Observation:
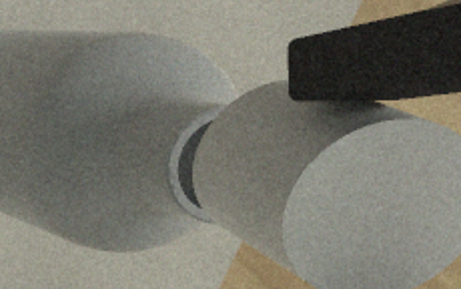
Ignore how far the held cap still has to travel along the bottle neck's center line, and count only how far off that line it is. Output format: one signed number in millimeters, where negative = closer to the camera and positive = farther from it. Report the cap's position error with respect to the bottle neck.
-4.5

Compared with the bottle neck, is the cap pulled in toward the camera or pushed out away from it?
Pulled in

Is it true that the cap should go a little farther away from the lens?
Yes

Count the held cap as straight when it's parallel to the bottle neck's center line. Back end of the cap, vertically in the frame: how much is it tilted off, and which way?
10°, down

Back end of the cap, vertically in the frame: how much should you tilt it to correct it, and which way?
10°, up

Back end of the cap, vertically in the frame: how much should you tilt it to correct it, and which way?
10°, up

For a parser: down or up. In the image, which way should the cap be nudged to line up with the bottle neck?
down

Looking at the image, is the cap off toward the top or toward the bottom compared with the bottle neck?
It's off toward the top of the image.

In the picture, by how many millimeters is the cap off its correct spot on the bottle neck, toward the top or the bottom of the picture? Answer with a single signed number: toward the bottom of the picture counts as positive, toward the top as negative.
-2.6 mm
